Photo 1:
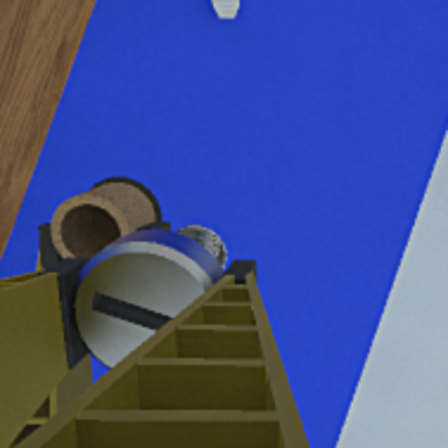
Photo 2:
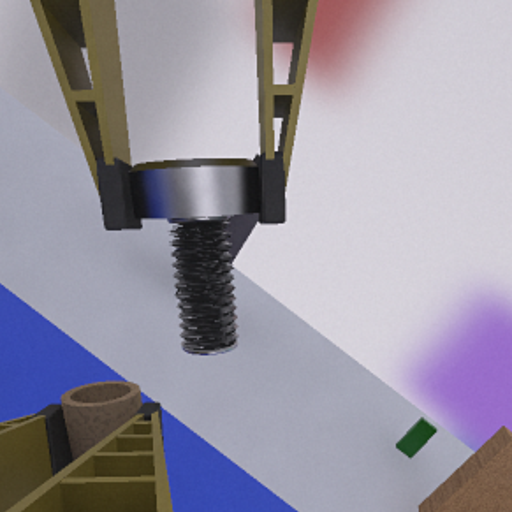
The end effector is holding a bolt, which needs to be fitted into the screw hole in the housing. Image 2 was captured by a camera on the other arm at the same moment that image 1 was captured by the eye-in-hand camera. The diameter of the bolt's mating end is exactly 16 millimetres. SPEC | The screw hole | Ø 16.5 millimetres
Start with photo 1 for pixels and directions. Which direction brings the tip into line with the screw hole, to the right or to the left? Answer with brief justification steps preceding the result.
Tip at (197, 253), screw hole at (90, 233)
Gap along the axis ≈ 12.1 mm
Pushed straight in, it lands at (207, 243)
Its miss has a component of 115.9 px to the right
Scale that way ≈ 3.61 px/mm
Offset = 115.9 / 3.61 = 32.1 mm
Final answer: Left
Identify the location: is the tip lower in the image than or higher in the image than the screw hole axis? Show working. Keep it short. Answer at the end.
Tip at (197, 253), screw hole at (90, 233)
Gap along the axis ≈ 12.1 mm
Pushed straight in, it lands at (207, 243)
Its miss has a component of 10.2 px toward the bottom of the picture
Scale that way ≈ 3.52 px/mm
Offset = 10.2 / 3.52 = 2.9 mm
Final answer: Lower
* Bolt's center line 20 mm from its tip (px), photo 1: (177, 278)
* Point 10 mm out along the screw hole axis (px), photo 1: (75, 241)
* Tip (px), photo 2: (210, 347)
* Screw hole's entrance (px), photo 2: (101, 392)
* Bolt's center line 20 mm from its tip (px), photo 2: (203, 271)
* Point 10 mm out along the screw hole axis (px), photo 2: (95, 358)
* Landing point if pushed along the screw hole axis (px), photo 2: (213, 389)
